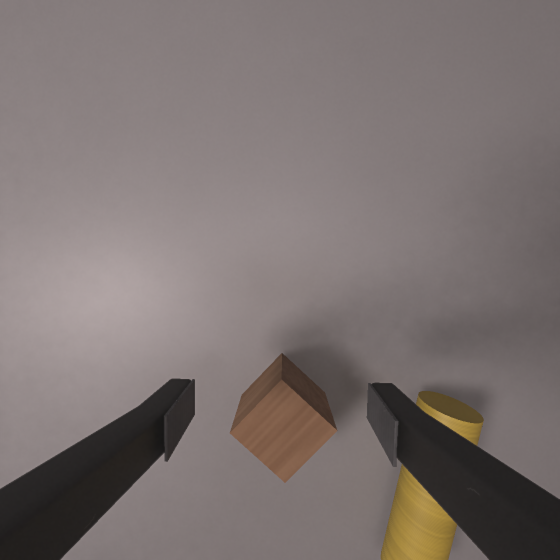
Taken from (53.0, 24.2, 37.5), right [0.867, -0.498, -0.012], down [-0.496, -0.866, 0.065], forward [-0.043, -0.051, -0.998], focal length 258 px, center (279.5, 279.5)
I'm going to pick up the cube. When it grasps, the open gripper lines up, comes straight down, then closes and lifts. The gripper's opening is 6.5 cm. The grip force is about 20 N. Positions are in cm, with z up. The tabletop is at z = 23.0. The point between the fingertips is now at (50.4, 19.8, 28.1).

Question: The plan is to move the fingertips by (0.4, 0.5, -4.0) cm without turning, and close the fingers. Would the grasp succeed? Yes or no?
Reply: No
